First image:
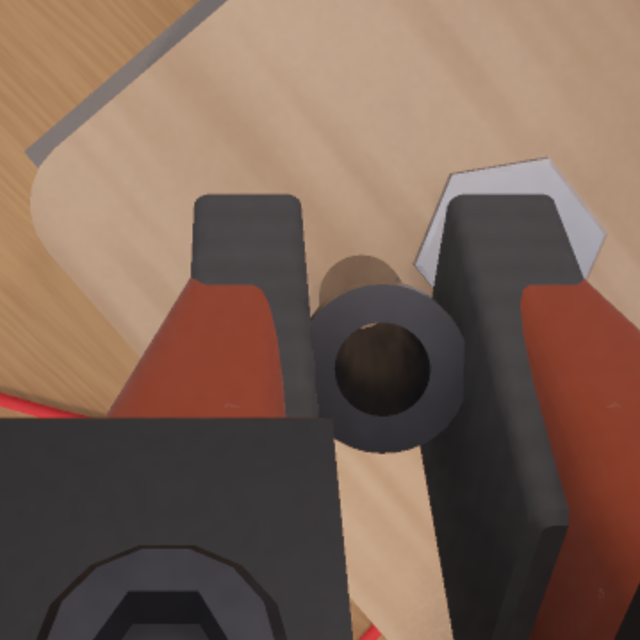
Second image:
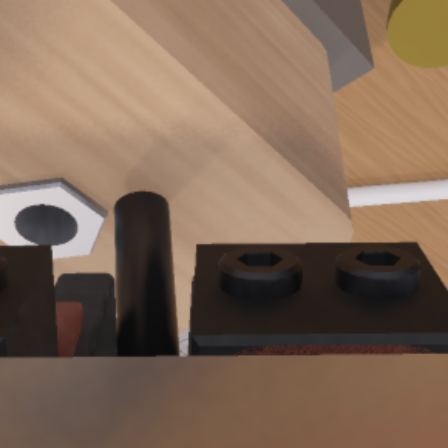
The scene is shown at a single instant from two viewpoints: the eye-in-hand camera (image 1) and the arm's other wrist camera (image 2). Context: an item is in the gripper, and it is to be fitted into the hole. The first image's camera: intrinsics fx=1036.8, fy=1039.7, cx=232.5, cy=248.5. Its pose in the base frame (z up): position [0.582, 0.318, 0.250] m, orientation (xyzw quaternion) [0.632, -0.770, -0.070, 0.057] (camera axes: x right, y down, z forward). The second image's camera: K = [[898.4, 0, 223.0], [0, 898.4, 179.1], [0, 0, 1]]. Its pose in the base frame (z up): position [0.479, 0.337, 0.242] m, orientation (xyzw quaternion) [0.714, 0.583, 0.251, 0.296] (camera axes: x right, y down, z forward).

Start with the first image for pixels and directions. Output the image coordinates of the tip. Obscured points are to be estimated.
[361, 296]

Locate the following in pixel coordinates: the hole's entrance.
[512, 250]

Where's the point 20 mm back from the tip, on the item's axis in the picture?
[373, 338]

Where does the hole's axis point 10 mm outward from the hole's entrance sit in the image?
[548, 274]

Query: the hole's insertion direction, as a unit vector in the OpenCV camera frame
[0.00, -0.18, 0.98]

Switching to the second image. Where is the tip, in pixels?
[141, 208]

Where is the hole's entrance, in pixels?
[46, 225]

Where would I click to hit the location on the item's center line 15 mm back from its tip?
[146, 309]

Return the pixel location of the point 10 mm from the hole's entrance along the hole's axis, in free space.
[36, 286]

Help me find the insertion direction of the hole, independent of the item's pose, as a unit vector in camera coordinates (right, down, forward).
[-0.01, -0.72, 0.70]

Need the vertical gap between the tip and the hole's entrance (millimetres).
0.6 mm

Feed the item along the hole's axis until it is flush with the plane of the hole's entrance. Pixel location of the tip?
[141, 204]

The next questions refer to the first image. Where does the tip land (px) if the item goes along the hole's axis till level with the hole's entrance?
[360, 295]

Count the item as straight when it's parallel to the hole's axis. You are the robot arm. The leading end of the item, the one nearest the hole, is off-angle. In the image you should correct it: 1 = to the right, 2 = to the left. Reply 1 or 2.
2

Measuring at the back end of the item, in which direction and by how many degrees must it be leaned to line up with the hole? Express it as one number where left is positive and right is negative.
-5°

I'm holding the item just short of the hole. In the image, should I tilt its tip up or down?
Up

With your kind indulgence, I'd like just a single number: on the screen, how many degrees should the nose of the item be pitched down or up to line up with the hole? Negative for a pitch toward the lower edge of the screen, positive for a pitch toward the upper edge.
+5°

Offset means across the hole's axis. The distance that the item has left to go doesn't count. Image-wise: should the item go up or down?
Up

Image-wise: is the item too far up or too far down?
Too far down

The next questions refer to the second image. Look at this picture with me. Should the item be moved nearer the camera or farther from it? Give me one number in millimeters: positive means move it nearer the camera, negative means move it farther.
-6.1 mm

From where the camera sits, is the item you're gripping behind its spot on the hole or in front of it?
In front
